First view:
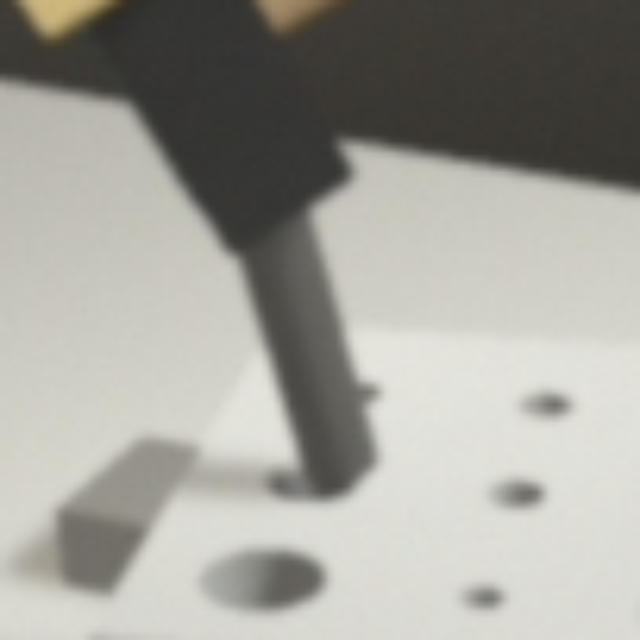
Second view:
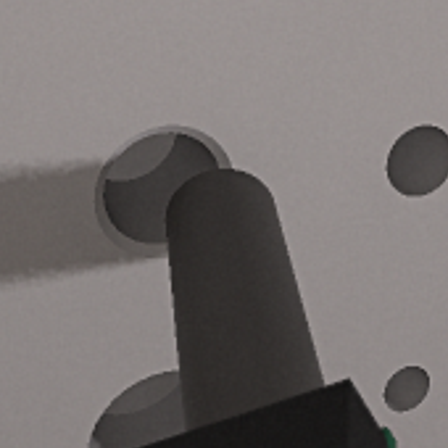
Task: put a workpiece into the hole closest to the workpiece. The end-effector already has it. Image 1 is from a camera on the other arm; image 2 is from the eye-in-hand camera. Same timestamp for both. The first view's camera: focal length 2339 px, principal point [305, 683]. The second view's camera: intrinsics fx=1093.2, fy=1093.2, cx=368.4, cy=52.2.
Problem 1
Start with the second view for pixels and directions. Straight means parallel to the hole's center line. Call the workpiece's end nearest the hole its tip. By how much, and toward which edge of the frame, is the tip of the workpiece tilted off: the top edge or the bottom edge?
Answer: 6° toward the top edge
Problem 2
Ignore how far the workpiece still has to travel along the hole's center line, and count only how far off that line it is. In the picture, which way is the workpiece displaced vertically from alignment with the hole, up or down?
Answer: Down
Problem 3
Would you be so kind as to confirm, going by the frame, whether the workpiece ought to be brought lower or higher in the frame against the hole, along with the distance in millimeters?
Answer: Higher, 1.7 mm
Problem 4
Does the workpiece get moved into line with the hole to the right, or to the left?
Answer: left
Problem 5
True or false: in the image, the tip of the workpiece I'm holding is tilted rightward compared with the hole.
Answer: True
